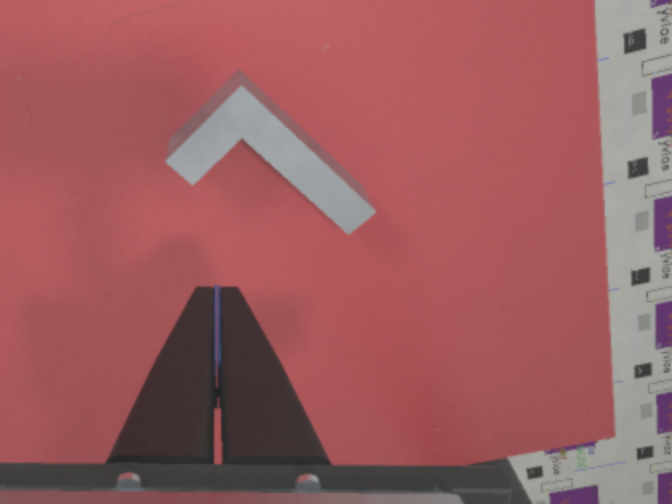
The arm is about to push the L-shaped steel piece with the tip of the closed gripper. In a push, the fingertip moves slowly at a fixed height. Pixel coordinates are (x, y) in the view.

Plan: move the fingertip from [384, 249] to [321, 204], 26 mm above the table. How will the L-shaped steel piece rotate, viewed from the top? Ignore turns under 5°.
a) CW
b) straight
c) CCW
b
